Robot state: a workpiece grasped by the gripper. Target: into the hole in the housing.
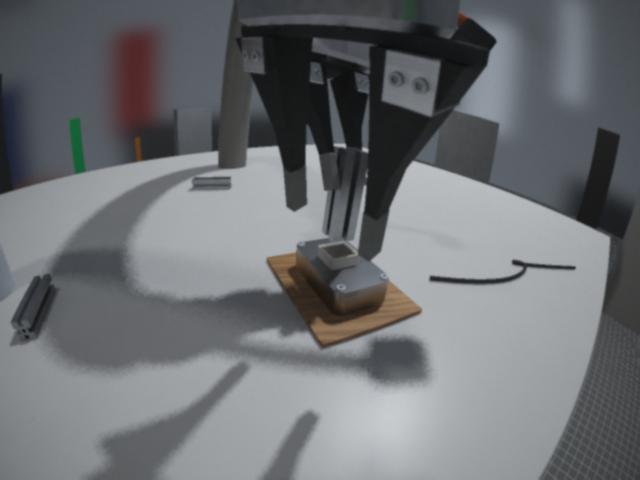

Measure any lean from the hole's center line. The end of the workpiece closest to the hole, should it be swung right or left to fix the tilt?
It should be swung right.
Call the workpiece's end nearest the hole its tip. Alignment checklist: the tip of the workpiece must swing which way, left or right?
right
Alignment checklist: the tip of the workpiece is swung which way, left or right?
left
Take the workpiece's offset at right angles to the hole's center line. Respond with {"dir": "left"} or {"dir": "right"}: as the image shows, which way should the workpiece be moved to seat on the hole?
{"dir": "right"}
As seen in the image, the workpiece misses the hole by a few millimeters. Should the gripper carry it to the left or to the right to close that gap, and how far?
To the right, 2 mm
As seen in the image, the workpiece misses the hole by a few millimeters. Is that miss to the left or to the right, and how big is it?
To the left, 2 mm
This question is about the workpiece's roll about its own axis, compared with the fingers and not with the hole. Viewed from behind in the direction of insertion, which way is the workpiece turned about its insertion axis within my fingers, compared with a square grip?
Clockwise
